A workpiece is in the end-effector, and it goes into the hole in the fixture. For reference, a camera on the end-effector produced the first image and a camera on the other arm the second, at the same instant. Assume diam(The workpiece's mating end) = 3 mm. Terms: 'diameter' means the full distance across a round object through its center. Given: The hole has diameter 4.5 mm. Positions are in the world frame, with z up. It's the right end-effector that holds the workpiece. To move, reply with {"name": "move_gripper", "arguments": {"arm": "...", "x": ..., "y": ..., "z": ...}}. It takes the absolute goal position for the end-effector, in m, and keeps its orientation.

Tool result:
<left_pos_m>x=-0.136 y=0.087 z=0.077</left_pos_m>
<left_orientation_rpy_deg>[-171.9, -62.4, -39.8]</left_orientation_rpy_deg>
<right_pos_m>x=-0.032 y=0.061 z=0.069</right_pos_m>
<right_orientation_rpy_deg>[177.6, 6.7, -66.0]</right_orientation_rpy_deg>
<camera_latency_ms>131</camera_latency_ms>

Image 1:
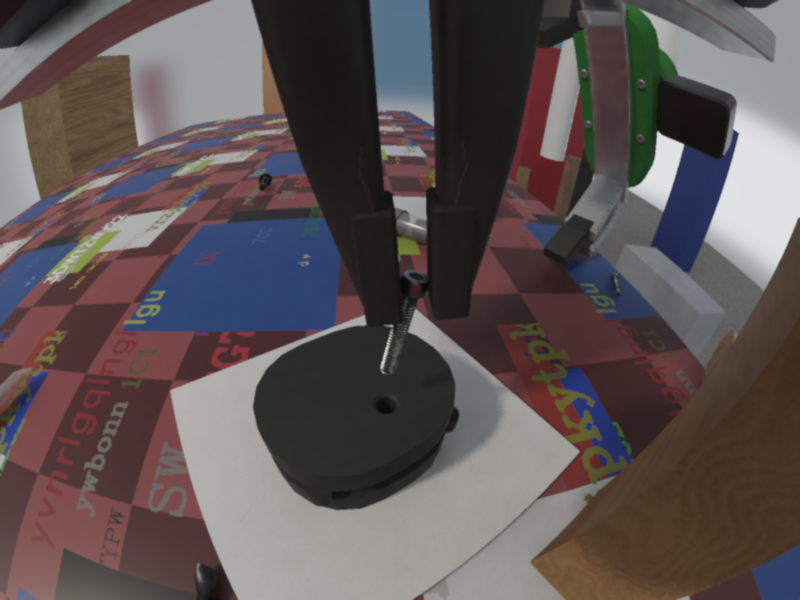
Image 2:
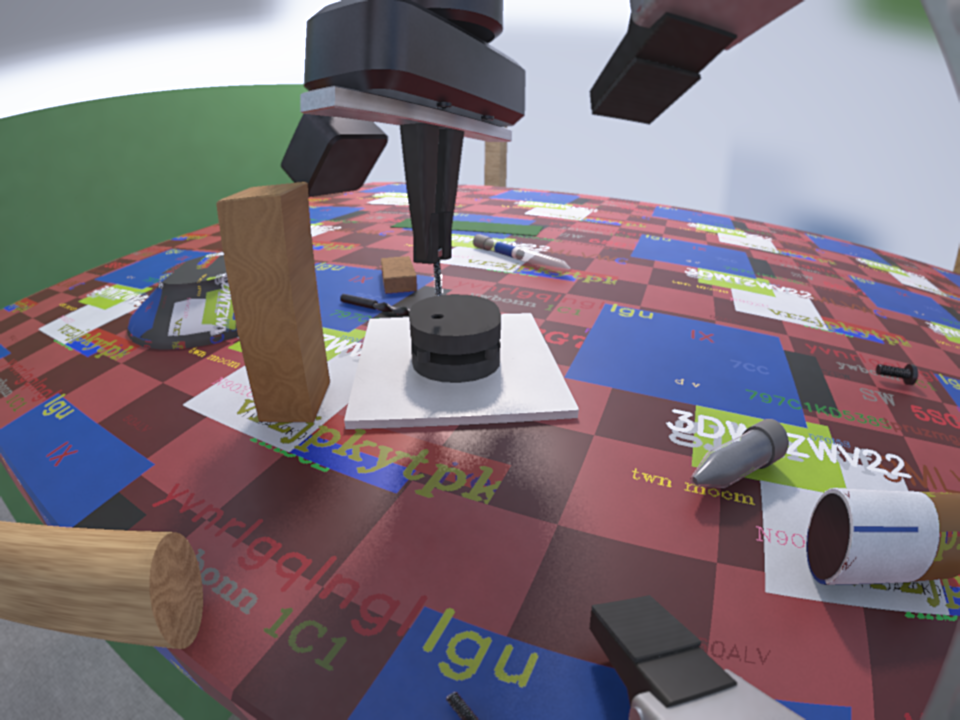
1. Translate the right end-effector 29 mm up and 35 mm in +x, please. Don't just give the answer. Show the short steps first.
Now at x=-0.032 y=0.061 z=0.069
Move by x=0.035 y=0.000 z=0.029
x: -0.032 + 0.035 = 0.003
y: 0.061 + 0.000 = 0.061
z: 0.069 + 0.029 = 0.098
Final answer: {"name": "move_gripper", "arguments": {"arm": "right", "x": 0.003, "y": 0.061, "z": 0.098}}
